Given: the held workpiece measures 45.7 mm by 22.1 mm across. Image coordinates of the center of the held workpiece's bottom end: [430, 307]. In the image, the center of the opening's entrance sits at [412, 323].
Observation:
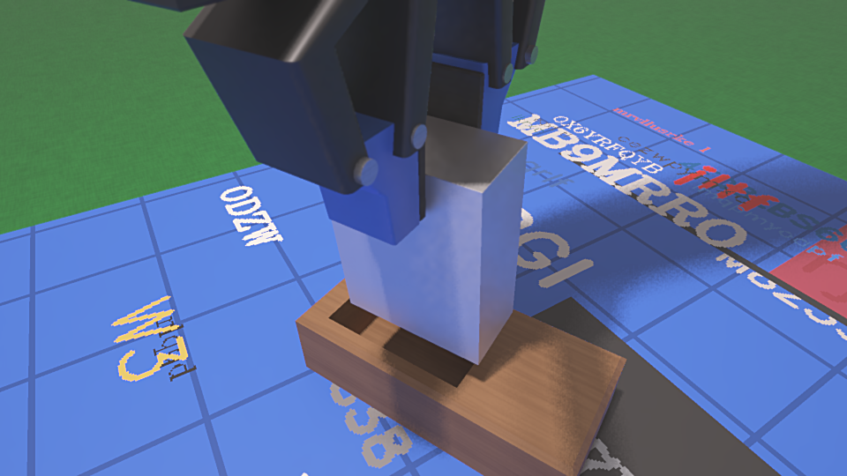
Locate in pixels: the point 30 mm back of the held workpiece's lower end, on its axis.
[424, 235]
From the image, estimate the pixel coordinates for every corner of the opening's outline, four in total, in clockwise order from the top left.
[328, 317], [377, 272], [498, 329], [456, 388]
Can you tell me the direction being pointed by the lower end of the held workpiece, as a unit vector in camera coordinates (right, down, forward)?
[0.05, 0.75, 0.66]
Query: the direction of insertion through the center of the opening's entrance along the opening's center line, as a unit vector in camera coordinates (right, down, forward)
[0.00, 0.79, 0.62]
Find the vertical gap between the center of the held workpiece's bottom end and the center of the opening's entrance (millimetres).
12 mm
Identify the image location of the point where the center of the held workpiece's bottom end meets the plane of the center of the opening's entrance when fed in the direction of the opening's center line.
[430, 332]
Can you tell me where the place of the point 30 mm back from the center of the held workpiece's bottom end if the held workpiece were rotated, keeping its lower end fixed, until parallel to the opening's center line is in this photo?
[430, 231]
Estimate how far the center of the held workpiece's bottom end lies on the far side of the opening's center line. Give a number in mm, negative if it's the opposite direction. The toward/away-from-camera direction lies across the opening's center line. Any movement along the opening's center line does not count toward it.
-4
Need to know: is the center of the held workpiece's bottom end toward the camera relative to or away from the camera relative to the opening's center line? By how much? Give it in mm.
Toward, 4 mm
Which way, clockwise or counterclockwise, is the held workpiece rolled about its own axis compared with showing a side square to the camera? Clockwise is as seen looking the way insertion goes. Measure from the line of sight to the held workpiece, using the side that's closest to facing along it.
Clockwise
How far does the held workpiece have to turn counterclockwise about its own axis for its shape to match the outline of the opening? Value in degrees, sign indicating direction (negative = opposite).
-1
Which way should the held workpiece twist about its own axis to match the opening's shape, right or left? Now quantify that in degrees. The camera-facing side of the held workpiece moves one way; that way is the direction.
Left, 1 deg
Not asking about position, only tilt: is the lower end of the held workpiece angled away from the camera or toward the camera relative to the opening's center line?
Away
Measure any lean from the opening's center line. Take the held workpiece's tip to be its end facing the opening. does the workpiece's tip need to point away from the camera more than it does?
no
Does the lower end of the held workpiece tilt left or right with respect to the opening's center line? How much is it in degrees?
Right, 3 deg
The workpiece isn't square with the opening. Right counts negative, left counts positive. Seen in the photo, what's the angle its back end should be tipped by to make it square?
-3°
